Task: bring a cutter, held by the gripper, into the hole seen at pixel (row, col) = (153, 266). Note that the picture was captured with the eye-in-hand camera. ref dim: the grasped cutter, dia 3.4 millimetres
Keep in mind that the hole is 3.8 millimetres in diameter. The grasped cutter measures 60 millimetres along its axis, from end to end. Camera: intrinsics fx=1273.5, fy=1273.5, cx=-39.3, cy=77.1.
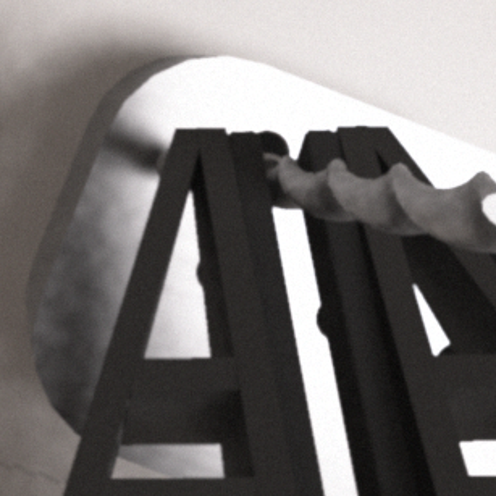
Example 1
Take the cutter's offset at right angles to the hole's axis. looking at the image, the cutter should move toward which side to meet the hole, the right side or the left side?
the right side
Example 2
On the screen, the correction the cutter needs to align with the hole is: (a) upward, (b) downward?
(a) upward
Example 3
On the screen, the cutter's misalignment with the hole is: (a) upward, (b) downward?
(b) downward
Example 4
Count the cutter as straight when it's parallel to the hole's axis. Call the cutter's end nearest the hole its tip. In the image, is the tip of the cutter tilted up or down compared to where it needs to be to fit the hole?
down
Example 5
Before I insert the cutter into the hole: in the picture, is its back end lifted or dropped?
Lifted
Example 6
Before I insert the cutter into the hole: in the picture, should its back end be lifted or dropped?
Dropped
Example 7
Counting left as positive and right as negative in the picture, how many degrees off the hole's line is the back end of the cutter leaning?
-4°
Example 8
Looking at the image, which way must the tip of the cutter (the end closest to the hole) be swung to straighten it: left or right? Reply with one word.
right
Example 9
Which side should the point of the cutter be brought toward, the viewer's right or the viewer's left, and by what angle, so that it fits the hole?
The viewer's right, 4°
